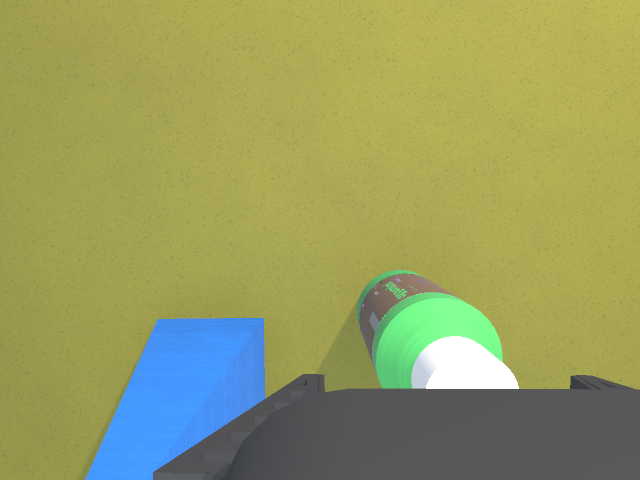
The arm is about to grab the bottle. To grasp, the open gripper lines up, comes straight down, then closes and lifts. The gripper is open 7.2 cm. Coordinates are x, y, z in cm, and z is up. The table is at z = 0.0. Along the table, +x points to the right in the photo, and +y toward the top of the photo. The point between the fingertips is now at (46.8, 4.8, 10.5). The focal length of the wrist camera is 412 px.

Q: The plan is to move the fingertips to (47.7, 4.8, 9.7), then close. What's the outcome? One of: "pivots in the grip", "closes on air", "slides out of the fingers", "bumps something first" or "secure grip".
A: secure grip
